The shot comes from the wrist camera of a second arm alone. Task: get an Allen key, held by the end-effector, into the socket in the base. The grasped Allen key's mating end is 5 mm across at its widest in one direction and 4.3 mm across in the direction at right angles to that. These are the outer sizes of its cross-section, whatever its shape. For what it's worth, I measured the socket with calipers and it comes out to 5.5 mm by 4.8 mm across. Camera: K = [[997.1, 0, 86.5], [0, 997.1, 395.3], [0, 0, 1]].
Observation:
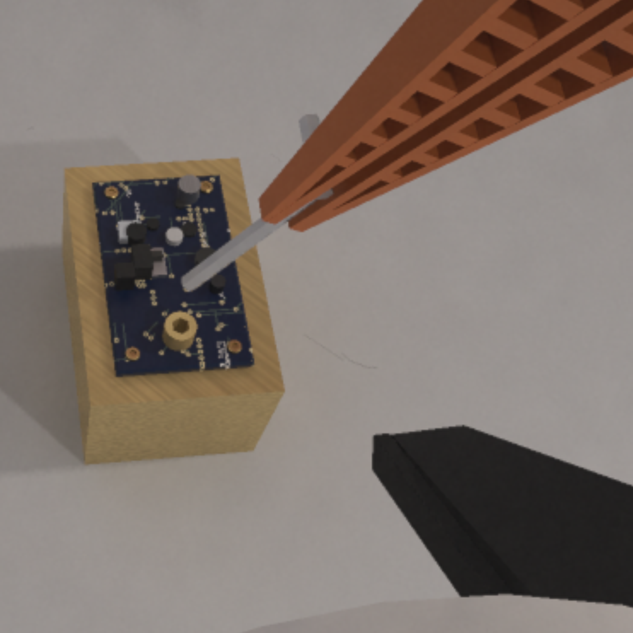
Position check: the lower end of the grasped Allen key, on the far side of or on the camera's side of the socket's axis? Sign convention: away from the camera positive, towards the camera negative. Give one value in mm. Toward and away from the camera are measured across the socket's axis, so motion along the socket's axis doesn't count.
-0.7
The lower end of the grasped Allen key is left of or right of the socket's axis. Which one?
left
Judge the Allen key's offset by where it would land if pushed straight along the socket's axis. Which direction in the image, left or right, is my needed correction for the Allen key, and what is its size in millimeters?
Right, 1.1 mm
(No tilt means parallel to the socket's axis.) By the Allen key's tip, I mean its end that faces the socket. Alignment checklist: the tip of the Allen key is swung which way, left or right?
left
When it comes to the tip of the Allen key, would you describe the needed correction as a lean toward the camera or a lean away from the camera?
Away
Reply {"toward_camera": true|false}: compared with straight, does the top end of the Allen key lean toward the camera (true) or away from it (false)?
{"toward_camera": false}
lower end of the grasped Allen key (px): (187, 283)
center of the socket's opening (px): (180, 325)
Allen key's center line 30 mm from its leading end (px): (260, 229)
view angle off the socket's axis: 29°
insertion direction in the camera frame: [-0.04, 0.41, 0.91]
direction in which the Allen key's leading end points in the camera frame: [-0.51, 0.35, 0.78]
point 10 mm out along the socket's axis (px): (185, 309)
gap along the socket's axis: 24.7 mm
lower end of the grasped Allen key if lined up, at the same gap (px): (192, 282)
